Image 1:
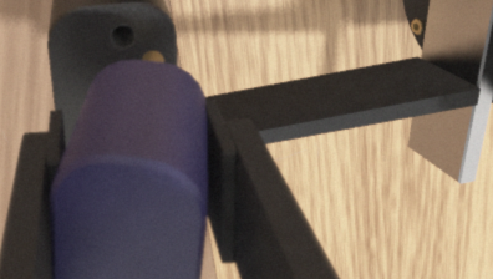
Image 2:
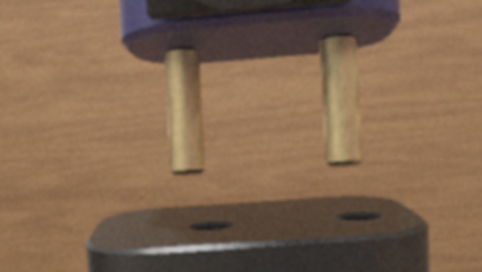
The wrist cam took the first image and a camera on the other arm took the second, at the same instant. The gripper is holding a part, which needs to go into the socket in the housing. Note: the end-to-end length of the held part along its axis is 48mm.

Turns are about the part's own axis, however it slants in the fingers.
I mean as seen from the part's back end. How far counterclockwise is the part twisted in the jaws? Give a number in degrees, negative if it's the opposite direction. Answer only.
-5
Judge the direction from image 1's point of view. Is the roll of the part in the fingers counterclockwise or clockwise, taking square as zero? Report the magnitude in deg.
clockwise, 5 degrees
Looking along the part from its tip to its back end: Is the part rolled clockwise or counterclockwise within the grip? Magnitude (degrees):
counterclockwise, 5 degrees
